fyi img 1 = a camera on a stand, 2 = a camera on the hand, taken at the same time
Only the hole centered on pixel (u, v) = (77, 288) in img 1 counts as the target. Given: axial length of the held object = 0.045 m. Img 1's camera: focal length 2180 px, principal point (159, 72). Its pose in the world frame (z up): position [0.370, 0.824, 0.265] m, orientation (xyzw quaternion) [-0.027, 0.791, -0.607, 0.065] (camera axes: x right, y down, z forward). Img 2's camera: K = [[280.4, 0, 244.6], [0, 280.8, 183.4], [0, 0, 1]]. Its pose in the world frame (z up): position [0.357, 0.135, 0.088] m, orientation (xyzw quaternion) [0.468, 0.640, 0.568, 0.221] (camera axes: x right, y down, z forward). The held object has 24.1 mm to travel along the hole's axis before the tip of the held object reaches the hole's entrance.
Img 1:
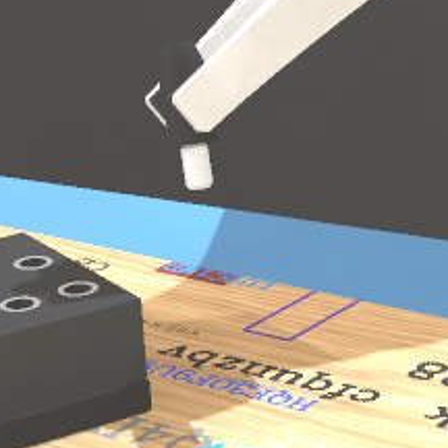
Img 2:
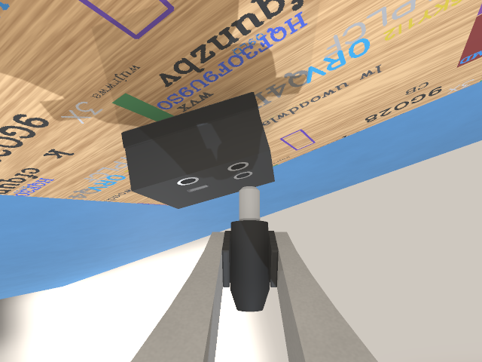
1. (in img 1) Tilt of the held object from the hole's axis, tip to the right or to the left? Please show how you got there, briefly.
Tip at (200, 188)
30 mm back along its center line: (185, 91)
If it were straight, that would be at (193, 94)
The difference has a component of 8.0 px to the left
At about 3.3 px/mm, that's 8.0 / 3.3 = 2.4 mm
Its back end leans asin(2.4 / 30) = 5° that way, so its tip points to the right
Final answer: Right

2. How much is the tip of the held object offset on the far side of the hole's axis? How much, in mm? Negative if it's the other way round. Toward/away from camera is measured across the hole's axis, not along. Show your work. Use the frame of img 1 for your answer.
Img 1: tip at (200, 188), hole at (77, 288)
Img 2: tip at (249, 188), hole at (238, 166)
Let g be the gap along the axis, d the offset away from img 1's camera, and s the offset to the right in img 1
s ≈ 39.3 mm
In img 1 it looks 27.2 mm out along the axis: 0.94 g + 0.35 d - 0.01 s = 27.2
In img 2 it looks 2.1 mm across the axis (right is positive): -0.92 d + 0.39 s = 2.1
Solving: g = 24.0 mm, d = 14.4 mm
Final answer: 14.4

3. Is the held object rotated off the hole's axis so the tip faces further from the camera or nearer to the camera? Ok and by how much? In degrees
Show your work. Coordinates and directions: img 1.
If it were straight, the held object would be seen about 72° from end-on
It's seen about 86° from end-on
Its back end leans 86 - 72 = 14° further from the camera, so its tip points nearer to the camera
Final answer: 14 deg nearer
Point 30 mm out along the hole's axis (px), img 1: (69, 194)
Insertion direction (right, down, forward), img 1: [0.07, 0.96, 0.25]
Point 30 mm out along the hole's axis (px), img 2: (251, 217)
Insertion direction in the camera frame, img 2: [-0.25, -0.93, 0.26]
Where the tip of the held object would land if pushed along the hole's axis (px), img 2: (235, 134)
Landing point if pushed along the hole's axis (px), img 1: (205, 262)

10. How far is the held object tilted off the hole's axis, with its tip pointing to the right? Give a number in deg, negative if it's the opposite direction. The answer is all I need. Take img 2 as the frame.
14

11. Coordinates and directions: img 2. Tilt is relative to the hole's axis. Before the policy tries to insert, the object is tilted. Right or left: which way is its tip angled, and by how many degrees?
Right, 14 degrees
